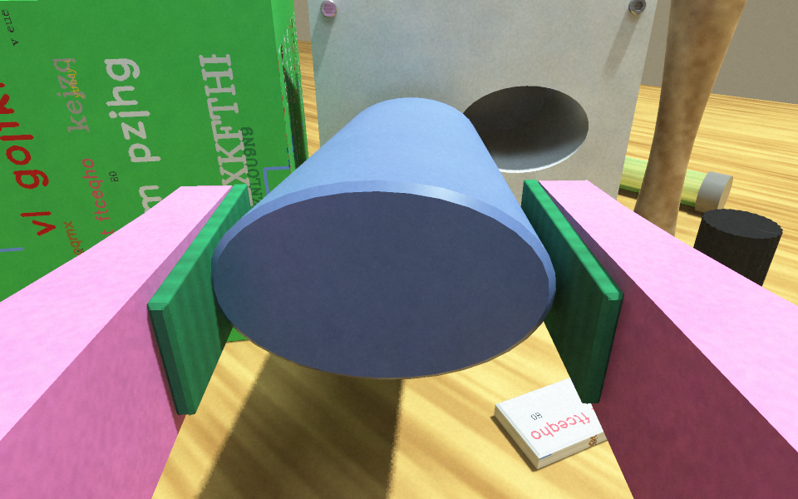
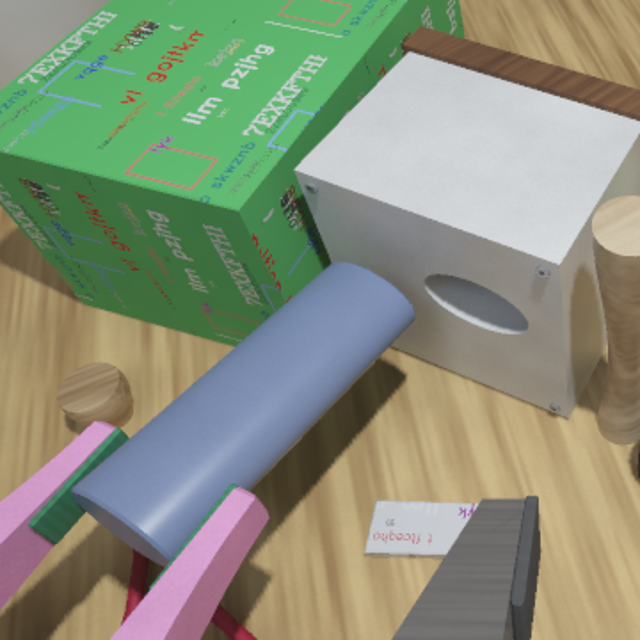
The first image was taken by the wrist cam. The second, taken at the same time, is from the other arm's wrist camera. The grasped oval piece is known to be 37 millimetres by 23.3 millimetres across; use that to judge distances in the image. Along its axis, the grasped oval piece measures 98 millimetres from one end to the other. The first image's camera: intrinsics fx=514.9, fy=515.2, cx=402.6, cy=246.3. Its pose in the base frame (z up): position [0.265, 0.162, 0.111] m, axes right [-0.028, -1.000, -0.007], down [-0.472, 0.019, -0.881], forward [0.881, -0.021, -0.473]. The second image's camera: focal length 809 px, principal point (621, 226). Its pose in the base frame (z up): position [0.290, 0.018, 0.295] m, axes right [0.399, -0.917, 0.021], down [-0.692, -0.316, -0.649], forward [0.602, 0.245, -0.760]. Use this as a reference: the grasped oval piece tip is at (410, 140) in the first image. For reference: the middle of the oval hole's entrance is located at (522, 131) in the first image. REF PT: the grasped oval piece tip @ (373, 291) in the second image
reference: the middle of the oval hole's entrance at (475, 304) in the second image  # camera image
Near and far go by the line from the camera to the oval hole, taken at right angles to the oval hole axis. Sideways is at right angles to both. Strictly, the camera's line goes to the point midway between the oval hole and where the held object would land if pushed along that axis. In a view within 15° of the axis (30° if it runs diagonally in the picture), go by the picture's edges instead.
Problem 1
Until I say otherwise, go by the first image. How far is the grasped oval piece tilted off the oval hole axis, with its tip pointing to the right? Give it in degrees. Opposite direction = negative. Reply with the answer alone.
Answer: 0

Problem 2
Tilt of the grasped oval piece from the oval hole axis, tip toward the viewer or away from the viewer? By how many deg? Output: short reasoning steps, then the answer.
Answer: If it were straight, the grasped oval piece would be seen about 17° from end-on
It's seen about 9° from end-on
Its rear end leans 17 - 9 = 8° toward the viewer, so its tip points away from the viewer
Answer: 8 degrees away

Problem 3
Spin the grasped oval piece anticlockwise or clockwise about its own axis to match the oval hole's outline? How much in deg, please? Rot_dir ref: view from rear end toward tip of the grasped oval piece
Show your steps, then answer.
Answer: Across its tip, its midline runs from (349, 139) to (472, 140)
Matched to the oval hole, that would run from (349, 139) to (472, 140)
So it's rolled about 0°
Answer: 0 degrees

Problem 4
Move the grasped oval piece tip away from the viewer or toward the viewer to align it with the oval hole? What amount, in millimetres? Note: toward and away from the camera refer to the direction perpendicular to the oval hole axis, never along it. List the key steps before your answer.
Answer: The first image: tip at (410, 140), oval hole at (522, 131)
The second image: tip at (373, 291), oval hole at (475, 304)
Let g be the gap along the axis, d the offset away from the first image's camera, and s the offset to the right in the first image
s ≈ -29.3 mm
In the first image it looks -18.8 mm out along the axis: 0.36 g + 0.9 d + 0.23 s = -18.8
In the second image it looks 14.9 mm out along the axis: 0.89 g + 0.27 d - 0.37 s = 14.9
Solving: g = 9.8 mm, d = -17.3 mm
Answer: 17.3 mm away
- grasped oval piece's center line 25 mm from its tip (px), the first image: (407, 157)
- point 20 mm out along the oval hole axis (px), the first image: (540, 151)
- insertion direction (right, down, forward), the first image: [-0.04, -0.47, 0.88]
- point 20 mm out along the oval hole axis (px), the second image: (444, 351)
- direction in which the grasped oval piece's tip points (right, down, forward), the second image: [0.46, -0.58, 0.67]
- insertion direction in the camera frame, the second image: [0.39, -0.69, 0.60]
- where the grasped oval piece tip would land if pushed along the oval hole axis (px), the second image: (389, 270)
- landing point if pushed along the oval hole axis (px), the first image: (409, 130)

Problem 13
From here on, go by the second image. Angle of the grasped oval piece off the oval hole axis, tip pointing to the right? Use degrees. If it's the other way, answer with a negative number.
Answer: 8

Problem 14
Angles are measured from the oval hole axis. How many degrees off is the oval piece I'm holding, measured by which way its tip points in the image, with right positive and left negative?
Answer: 8°
